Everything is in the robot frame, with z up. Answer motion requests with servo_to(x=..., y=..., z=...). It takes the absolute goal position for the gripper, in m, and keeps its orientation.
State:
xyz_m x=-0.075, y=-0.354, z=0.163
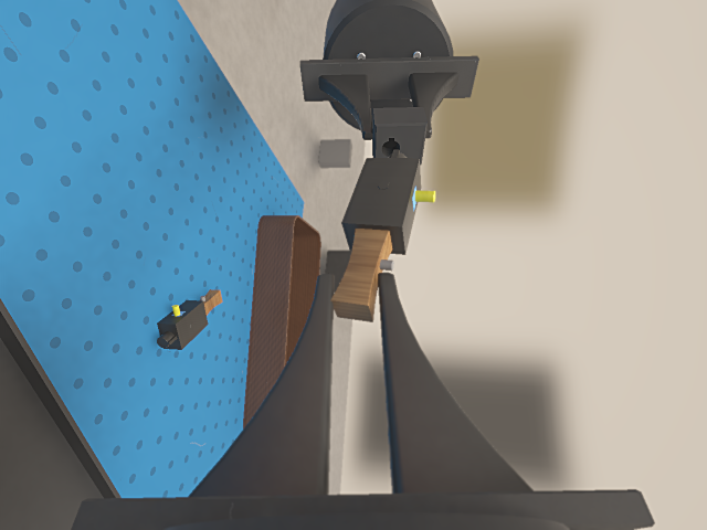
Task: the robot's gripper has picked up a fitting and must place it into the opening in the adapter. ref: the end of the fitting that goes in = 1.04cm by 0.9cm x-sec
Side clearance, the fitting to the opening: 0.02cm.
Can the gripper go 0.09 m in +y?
servo_to(x=-0.075, y=-0.264, z=0.163)
